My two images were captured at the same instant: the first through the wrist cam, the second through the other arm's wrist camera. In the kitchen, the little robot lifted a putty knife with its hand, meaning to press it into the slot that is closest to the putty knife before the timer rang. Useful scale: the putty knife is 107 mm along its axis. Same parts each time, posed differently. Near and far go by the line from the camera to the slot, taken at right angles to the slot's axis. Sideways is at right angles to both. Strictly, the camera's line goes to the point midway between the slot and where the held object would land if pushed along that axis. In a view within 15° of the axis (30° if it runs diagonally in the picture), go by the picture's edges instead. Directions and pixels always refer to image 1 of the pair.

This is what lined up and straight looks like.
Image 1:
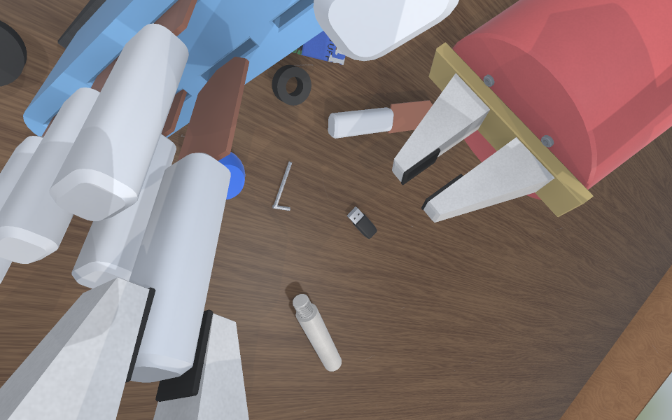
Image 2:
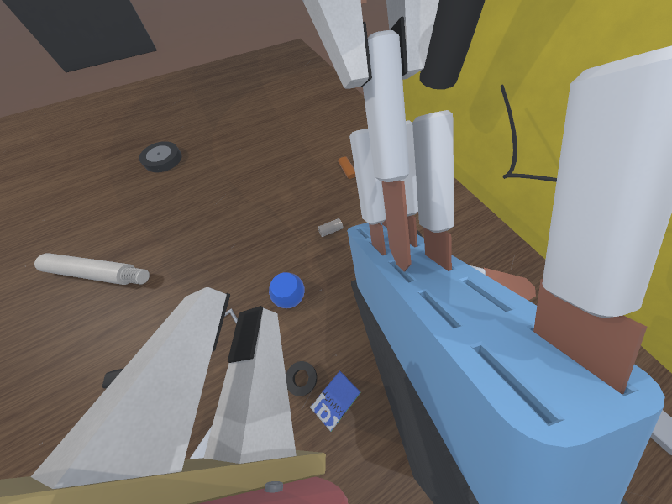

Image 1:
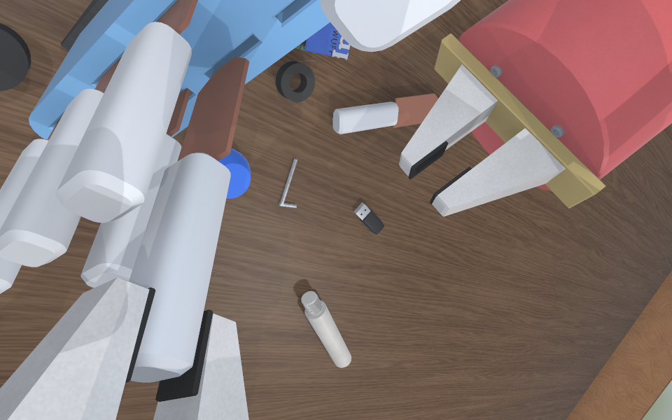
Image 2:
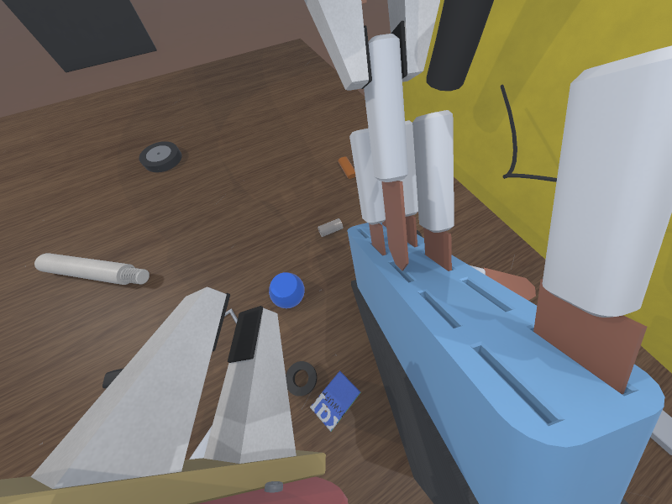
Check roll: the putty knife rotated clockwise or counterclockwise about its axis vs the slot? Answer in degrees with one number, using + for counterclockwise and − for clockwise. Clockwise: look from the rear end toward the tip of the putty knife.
-1
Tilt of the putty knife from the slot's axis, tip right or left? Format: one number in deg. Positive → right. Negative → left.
+1
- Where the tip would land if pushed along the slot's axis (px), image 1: (226, 62)

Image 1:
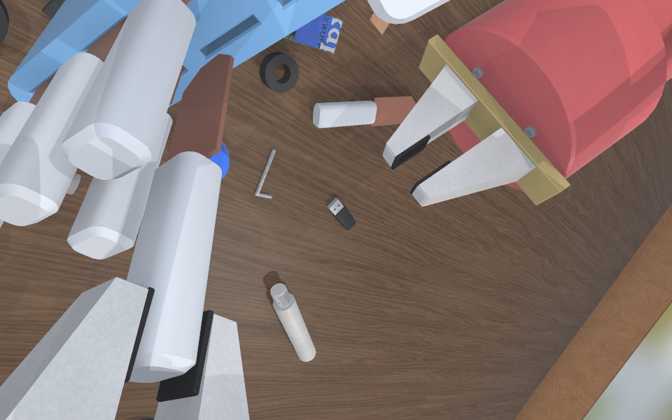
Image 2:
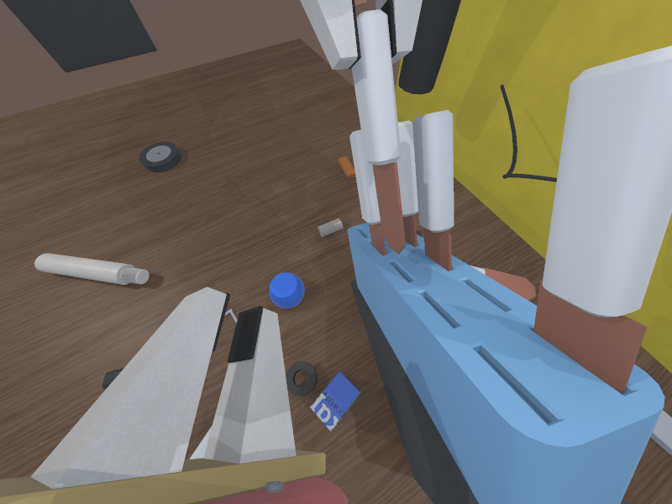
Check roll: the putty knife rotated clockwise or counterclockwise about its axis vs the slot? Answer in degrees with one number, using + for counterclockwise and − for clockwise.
+4
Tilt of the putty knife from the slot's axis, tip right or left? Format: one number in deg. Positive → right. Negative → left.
-2
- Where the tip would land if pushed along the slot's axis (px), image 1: (214, 46)

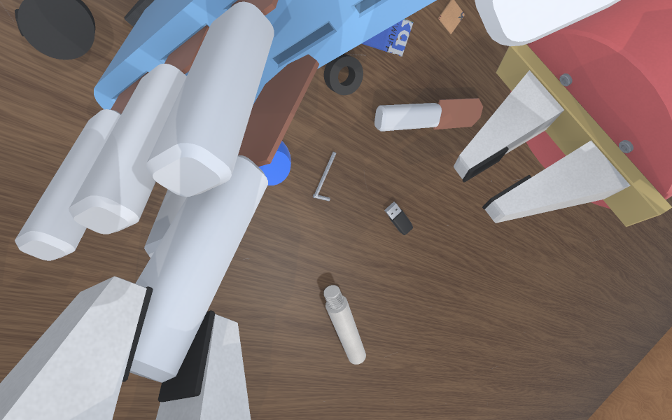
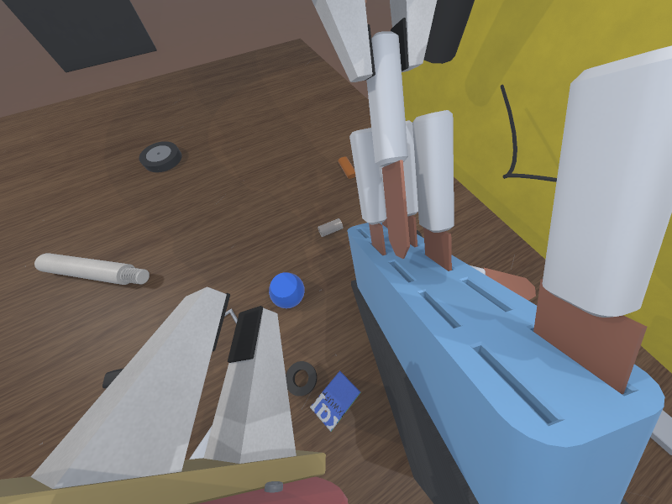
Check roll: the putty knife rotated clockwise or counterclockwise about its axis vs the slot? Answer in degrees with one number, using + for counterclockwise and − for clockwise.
0
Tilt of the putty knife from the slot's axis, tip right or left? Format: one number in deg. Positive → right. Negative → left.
+11
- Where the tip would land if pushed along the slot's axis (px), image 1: (302, 45)
